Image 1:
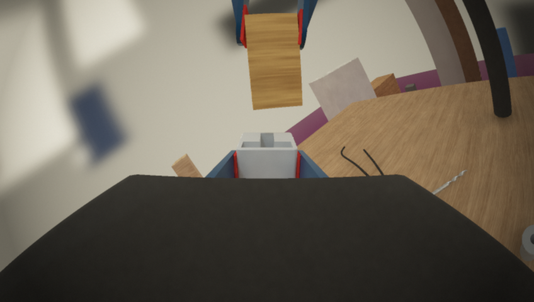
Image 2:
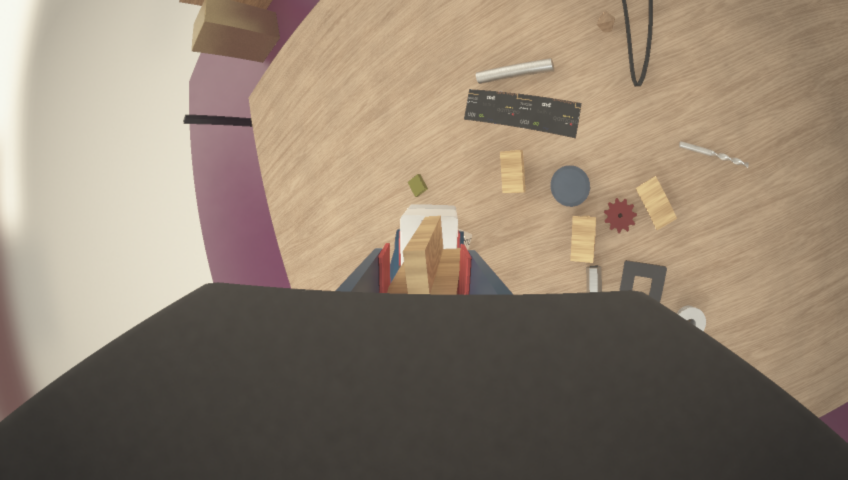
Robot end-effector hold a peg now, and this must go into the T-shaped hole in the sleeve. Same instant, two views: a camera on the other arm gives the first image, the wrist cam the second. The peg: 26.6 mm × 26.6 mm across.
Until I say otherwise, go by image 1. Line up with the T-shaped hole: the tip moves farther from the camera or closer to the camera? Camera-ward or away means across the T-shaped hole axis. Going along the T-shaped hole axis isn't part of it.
closer

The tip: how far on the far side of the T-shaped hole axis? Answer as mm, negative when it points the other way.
6.8

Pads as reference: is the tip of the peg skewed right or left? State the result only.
right

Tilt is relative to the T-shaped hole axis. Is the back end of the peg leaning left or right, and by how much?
Left, 4°

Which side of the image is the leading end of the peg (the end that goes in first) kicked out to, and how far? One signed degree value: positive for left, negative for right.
-4°

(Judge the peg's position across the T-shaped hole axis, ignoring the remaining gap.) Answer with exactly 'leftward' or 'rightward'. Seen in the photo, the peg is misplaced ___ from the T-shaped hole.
rightward

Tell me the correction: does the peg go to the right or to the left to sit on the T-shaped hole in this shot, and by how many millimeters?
To the left, 4.4 millimeters

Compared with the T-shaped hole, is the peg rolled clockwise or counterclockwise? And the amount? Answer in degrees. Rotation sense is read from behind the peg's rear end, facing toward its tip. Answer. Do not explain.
6° counterclockwise

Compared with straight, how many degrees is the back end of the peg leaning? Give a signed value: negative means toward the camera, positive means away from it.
-3°

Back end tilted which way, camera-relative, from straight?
Toward the camera.
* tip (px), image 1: (274, 103)
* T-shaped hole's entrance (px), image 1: (267, 139)
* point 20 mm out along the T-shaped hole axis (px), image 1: (267, 105)
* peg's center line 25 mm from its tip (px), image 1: (271, 61)
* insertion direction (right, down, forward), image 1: [0.00, 0.93, 0.36]
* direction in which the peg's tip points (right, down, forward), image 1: [0.08, 0.91, 0.41]
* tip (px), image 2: (435, 241)
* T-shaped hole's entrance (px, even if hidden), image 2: (428, 243)
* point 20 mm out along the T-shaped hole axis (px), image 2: (426, 254)
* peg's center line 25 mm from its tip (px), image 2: (428, 260)
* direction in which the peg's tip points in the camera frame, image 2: [0.16, -0.30, 0.94]
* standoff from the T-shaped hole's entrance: 20.4 mm
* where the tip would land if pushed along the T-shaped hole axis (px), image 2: (436, 232)
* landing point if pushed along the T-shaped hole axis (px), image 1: (274, 136)
